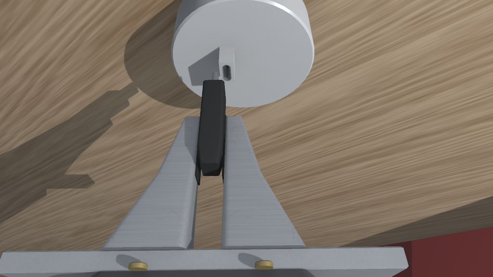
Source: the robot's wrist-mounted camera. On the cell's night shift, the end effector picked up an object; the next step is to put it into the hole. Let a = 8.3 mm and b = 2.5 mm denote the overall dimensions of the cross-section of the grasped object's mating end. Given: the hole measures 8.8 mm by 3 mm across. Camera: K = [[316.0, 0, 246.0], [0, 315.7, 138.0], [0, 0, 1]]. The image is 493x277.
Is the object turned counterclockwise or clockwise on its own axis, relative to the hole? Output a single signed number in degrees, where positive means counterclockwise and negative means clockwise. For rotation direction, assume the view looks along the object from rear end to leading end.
0

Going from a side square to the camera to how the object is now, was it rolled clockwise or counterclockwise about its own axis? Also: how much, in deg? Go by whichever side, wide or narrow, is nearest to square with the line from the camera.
8° counterclockwise

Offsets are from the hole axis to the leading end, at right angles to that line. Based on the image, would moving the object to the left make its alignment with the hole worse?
Yes

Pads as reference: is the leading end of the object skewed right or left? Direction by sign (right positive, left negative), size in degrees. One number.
0

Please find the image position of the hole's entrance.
[226, 73]

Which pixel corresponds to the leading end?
[215, 78]

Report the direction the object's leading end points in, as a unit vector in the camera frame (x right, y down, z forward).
[-0.01, -0.82, 0.57]

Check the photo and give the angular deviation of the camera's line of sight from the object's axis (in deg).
45

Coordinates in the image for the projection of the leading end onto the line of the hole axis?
[226, 76]

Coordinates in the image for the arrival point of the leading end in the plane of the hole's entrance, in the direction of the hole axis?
[216, 75]
